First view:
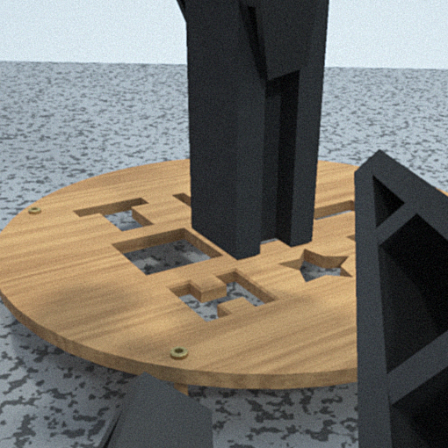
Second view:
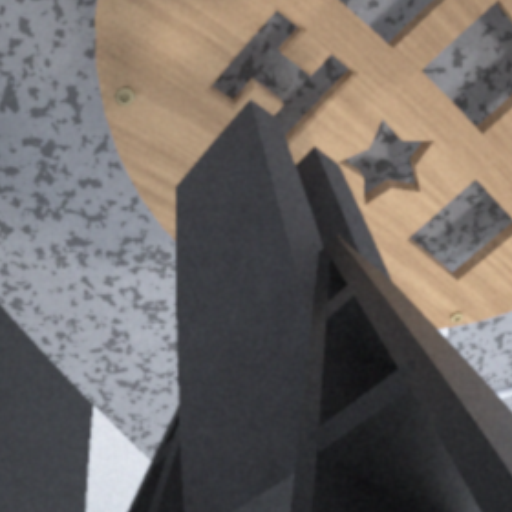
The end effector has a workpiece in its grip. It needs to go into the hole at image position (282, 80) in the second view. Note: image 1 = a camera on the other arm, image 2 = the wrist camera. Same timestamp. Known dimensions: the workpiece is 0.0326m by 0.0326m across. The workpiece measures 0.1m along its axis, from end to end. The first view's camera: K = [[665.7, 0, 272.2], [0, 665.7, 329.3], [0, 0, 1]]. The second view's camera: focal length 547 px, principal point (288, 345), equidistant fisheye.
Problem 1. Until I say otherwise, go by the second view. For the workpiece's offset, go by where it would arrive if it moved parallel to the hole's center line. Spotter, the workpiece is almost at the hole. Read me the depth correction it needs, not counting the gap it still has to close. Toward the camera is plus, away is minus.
+12.4 mm
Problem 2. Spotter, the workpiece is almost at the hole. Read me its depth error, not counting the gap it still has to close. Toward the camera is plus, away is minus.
-12.4 mm
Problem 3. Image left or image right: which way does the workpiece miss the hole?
Image left
